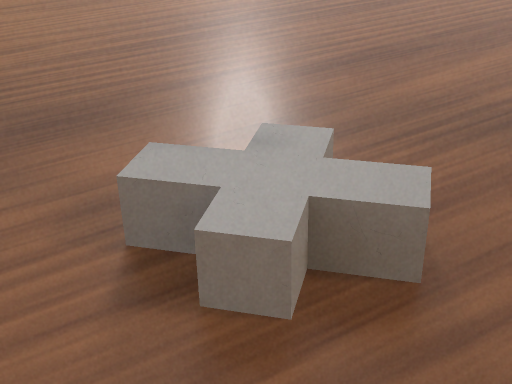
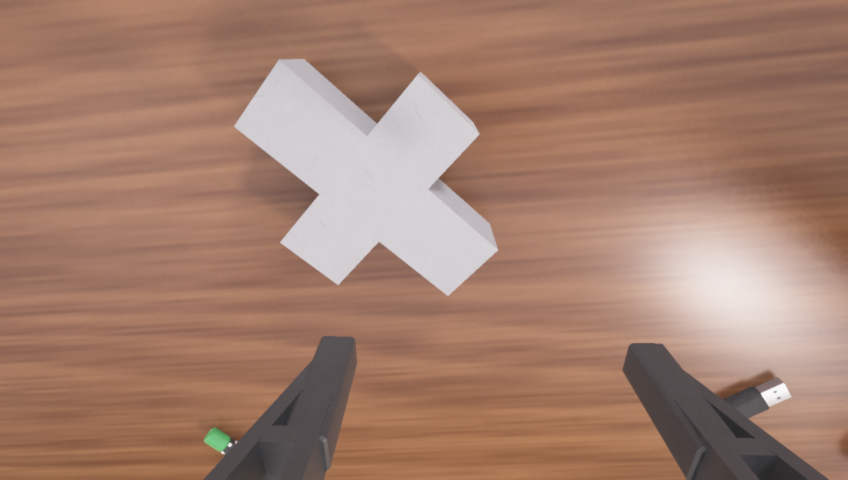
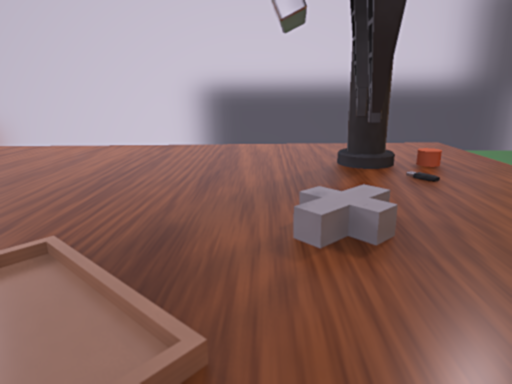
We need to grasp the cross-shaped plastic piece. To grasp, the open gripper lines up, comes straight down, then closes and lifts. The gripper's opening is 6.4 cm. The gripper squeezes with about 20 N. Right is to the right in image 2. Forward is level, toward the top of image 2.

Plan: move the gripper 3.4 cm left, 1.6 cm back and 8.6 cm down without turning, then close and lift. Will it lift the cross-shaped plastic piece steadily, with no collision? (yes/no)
no

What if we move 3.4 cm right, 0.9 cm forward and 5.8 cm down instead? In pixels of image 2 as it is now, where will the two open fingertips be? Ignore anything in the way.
[476, 224] and [656, 227]

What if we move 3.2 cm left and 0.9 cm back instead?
[233, 378] and [487, 384]
